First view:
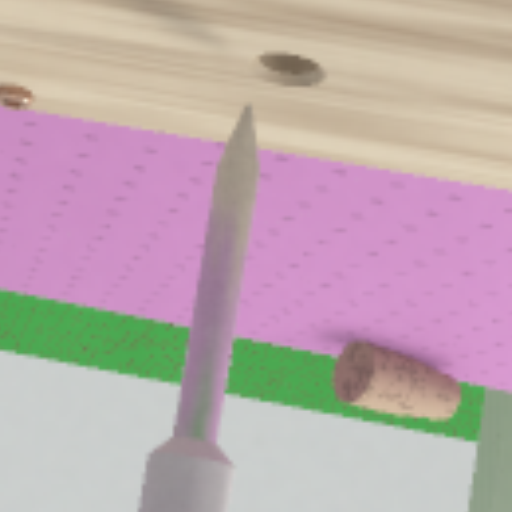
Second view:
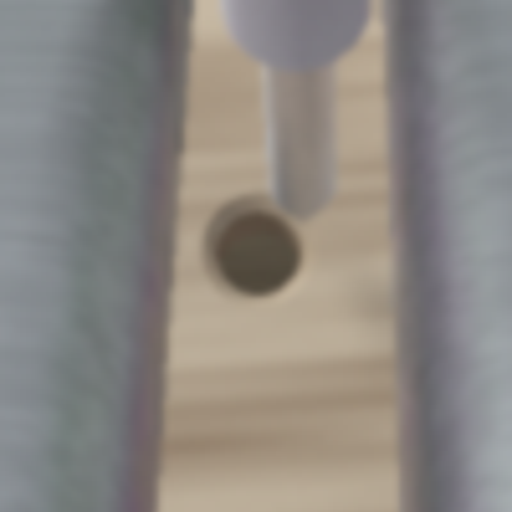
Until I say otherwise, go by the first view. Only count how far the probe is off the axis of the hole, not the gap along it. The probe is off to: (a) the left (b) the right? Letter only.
a
